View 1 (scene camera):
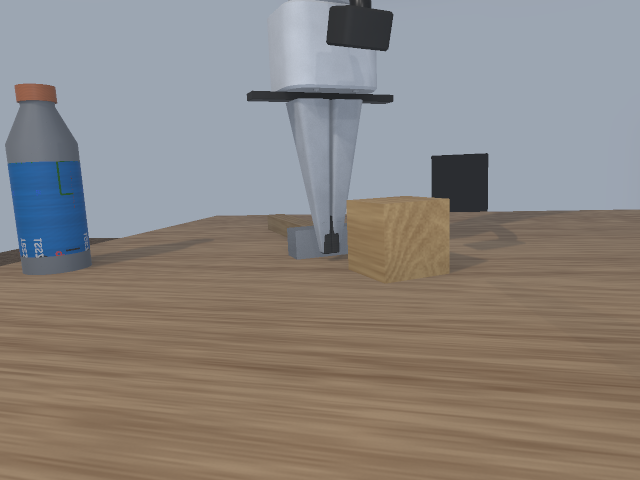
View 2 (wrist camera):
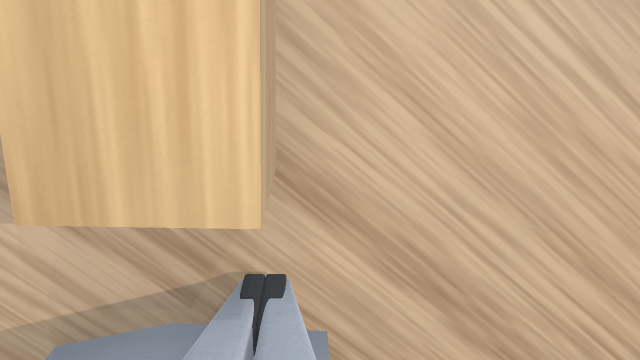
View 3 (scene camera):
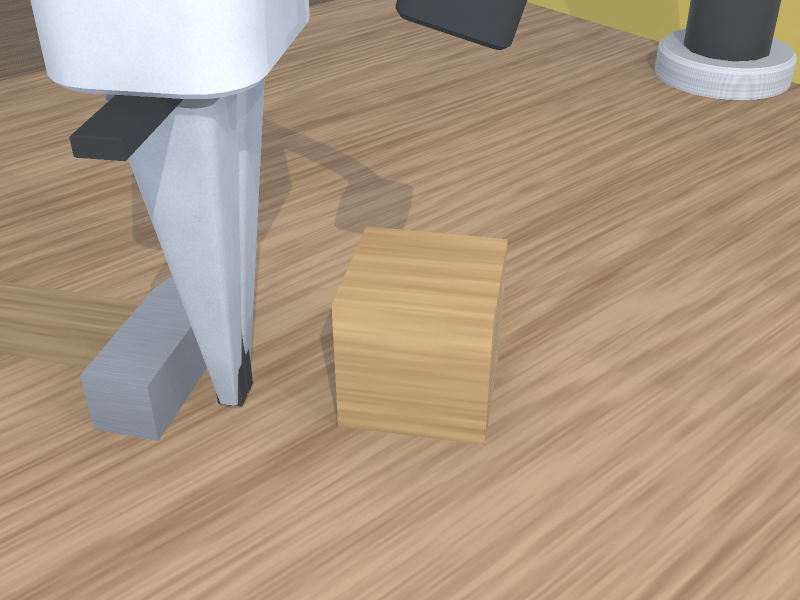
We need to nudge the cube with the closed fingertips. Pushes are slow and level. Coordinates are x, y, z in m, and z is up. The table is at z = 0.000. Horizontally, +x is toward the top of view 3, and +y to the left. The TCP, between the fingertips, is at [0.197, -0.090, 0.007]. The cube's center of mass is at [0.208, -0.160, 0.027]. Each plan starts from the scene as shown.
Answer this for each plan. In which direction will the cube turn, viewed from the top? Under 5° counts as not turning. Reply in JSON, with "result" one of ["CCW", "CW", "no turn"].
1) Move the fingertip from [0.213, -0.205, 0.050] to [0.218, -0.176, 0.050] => {"result": "CCW"}
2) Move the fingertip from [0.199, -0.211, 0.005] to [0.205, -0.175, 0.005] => {"result": "no turn"}
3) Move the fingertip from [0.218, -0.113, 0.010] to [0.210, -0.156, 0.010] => {"result": "no turn"}
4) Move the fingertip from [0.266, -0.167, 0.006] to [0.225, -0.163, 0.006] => {"result": "no turn"}
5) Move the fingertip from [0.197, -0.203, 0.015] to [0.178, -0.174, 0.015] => {"result": "CW"}
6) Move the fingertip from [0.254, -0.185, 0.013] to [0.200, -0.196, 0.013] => {"result": "CW"}
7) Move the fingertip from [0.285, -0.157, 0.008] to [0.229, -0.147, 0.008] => {"result": "CCW"}
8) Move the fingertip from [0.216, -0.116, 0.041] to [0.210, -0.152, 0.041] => {"result": "no turn"}
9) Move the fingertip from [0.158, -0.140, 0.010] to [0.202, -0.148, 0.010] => {"result": "CW"}
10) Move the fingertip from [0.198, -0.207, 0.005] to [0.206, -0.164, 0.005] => {"result": "no turn"}
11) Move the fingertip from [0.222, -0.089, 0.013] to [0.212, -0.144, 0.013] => {"result": "no turn"}
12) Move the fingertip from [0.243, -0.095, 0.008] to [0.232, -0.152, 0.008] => {"result": "CW"}
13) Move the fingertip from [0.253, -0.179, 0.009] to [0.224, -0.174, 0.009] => {"result": "CW"}
